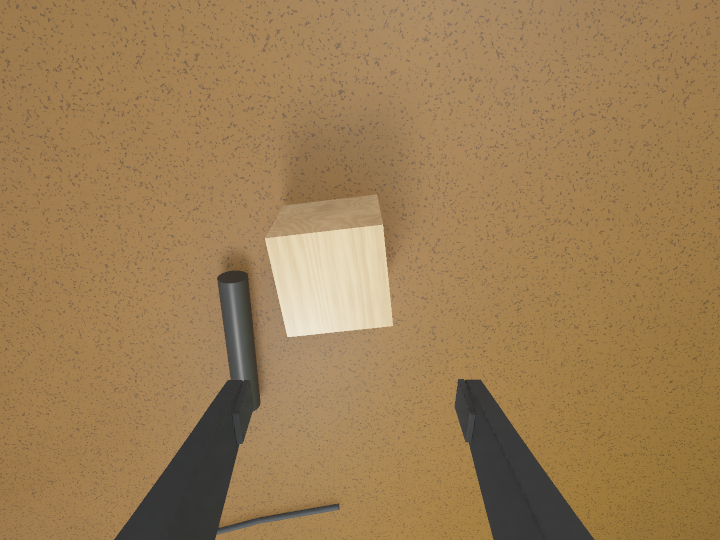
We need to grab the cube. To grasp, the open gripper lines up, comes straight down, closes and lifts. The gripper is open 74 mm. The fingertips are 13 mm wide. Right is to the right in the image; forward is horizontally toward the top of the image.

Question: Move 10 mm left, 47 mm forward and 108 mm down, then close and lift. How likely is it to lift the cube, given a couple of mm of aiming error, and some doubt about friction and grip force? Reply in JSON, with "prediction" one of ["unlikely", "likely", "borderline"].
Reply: {"prediction": "unlikely"}

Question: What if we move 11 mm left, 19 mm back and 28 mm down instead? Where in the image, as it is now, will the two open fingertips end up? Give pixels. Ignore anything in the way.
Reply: [247, 383] and [413, 382]

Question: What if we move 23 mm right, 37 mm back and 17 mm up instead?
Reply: [316, 504] and [518, 502]

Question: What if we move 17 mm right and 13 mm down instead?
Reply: [304, 370] and [492, 369]

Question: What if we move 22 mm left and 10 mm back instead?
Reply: [197, 415] and [395, 414]

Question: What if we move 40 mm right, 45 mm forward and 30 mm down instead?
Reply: [362, 247] and [553, 247]

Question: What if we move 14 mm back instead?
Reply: [256, 422] and [452, 421]

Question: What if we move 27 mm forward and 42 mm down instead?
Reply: [267, 275] and [440, 275]

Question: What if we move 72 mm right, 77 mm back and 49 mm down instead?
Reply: [418, 439] and [551, 438]
